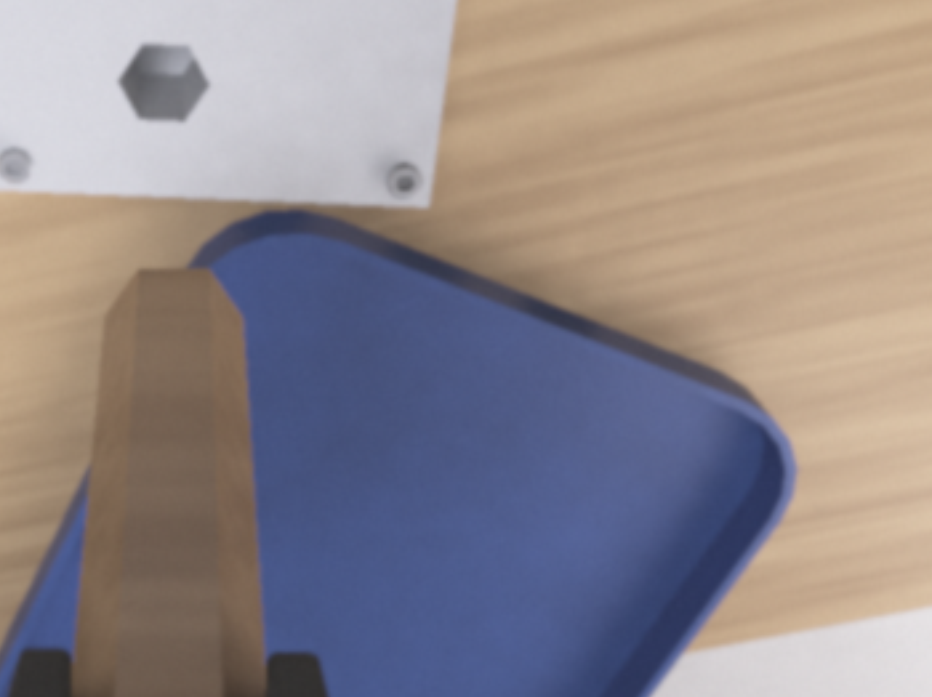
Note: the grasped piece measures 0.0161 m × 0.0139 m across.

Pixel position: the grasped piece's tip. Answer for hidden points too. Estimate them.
(173, 310)
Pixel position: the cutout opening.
(163, 83)
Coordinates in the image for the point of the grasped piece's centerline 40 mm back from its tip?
(169, 614)
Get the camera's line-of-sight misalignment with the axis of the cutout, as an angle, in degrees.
19°
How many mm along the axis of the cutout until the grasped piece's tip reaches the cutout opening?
77.8 mm
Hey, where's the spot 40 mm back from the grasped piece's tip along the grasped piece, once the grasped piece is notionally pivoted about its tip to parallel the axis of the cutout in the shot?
(177, 551)
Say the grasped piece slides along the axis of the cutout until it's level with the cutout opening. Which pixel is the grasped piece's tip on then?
(169, 92)
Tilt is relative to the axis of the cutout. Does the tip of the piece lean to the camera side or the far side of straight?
It leans to the camera side, by 11°.
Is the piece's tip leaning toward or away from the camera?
It's leaning toward the camera.
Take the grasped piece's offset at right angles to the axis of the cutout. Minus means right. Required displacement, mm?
1.1 mm
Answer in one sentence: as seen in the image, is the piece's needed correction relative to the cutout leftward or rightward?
Its needed correction is leftward.
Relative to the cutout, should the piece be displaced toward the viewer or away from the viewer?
Toward the viewer
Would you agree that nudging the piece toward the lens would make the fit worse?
No
